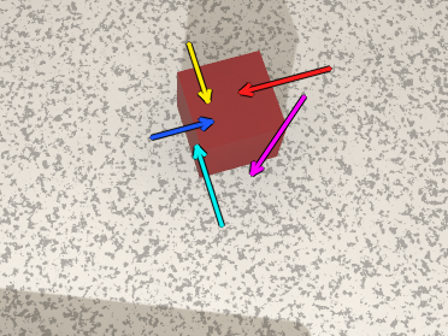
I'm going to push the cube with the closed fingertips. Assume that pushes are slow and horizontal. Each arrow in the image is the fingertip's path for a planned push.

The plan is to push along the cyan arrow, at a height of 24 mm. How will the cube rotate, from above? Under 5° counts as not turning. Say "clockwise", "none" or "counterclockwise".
clockwise
